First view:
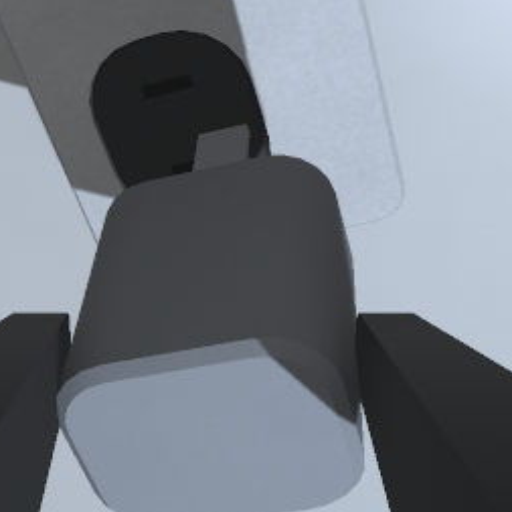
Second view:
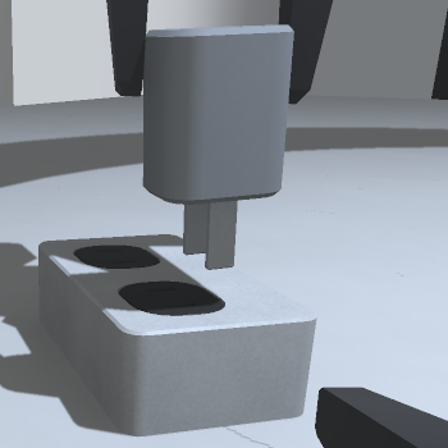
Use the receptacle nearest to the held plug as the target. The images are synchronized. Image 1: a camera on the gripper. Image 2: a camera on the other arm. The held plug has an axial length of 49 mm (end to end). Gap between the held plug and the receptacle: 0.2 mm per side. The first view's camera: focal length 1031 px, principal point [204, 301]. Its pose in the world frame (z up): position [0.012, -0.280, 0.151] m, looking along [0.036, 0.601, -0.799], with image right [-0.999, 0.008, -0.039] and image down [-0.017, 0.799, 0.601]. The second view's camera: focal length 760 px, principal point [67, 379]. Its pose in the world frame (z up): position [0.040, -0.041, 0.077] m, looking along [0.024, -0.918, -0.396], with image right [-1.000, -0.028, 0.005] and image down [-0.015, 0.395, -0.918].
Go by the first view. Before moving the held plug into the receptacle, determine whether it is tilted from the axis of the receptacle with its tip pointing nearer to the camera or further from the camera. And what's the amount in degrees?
Nearer, 2 deg
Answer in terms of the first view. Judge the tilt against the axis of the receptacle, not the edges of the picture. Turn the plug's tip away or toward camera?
away
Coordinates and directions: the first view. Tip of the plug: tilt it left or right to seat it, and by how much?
Left by 2°
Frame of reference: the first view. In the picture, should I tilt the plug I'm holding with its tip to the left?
Yes
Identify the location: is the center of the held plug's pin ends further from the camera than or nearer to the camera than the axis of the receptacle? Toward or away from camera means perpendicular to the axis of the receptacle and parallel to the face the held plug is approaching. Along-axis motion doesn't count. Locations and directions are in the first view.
Further
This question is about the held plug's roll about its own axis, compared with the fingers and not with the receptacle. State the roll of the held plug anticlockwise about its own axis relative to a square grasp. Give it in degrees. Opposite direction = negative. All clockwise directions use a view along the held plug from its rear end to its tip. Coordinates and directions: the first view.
17
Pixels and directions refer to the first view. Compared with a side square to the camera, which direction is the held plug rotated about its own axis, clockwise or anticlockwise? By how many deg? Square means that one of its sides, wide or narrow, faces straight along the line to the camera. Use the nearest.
Anticlockwise, 21 deg
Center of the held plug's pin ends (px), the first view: [237, 174]
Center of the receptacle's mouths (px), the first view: [181, 129]
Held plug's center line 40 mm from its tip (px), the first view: [216, 385]
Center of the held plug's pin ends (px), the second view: [207, 260]
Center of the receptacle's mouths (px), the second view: [170, 296]
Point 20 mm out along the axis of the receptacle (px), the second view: [175, 211]
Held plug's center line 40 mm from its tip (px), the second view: [215, 73]
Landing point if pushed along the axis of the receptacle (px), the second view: [204, 299]
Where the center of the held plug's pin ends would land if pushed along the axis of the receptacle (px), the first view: [238, 140]
